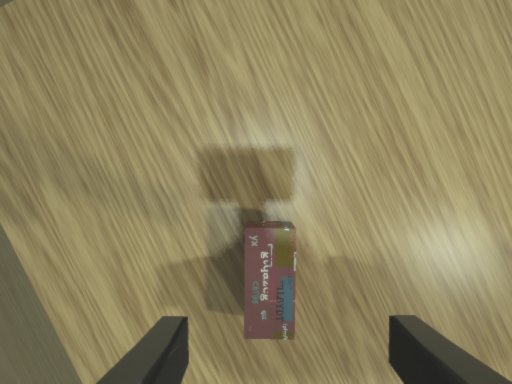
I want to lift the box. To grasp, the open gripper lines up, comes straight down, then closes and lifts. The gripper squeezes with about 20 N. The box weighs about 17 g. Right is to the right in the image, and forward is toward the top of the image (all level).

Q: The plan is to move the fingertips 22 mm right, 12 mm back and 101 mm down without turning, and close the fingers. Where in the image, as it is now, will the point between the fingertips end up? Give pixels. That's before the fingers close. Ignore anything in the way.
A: [307, 281]

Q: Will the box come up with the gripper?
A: No

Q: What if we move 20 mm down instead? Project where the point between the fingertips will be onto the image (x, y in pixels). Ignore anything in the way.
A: [283, 314]

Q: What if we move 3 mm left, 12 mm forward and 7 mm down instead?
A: [278, 298]

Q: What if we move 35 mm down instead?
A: [281, 300]

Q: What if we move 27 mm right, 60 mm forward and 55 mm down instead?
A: [331, 170]

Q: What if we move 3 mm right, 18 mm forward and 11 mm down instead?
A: [294, 277]

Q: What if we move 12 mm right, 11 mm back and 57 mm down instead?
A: [302, 304]

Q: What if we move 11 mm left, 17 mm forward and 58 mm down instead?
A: [256, 252]

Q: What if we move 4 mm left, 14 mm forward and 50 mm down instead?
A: [271, 261]
